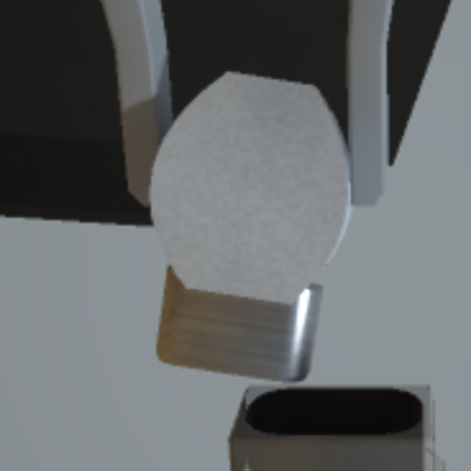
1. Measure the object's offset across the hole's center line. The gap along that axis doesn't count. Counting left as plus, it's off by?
11.5 mm
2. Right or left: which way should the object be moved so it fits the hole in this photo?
right
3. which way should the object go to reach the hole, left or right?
right
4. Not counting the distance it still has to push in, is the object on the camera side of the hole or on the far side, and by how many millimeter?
On the far side, 4.2 mm.
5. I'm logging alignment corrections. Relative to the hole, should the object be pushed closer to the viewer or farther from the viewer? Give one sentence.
It should be pushed closer to the viewer.
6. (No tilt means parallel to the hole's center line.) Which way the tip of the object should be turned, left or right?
It should be turned to the right.
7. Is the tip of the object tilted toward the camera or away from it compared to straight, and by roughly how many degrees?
Toward the camera, 13.2°
